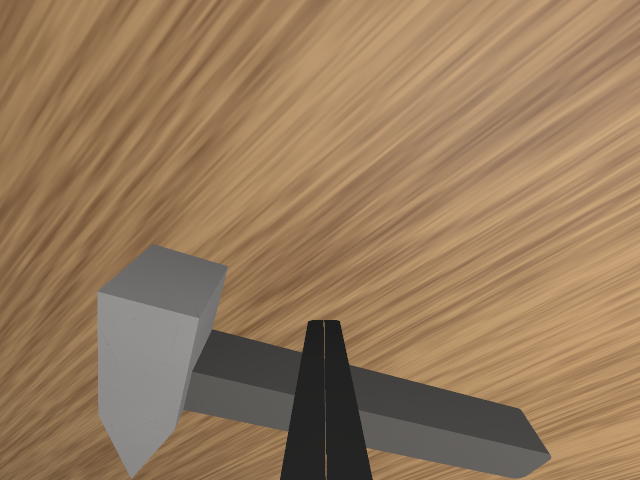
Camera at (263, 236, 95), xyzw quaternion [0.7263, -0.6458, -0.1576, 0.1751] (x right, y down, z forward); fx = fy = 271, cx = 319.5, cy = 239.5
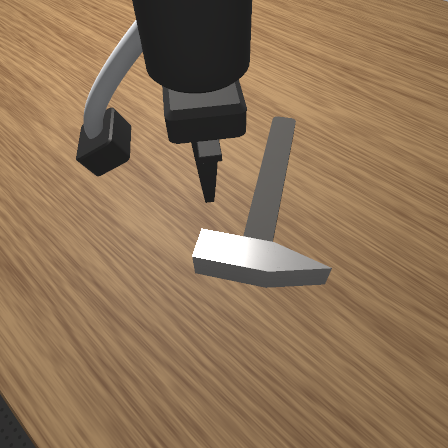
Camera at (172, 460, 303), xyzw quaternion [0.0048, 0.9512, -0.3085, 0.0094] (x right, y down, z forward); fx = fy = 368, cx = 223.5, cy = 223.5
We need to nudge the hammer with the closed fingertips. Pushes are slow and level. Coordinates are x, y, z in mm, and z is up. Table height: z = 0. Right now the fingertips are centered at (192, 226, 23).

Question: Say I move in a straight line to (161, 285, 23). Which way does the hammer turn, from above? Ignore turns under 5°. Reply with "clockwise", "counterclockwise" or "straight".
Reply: counterclockwise
